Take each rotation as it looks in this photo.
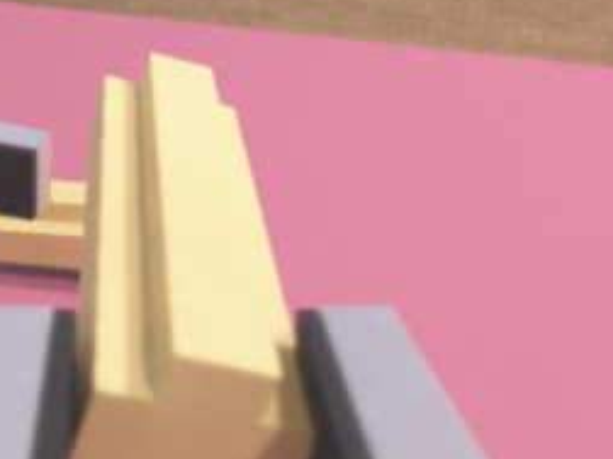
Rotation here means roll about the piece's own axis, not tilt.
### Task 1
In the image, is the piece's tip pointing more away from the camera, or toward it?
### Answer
Away

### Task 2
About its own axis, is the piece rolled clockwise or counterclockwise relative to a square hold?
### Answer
Clockwise
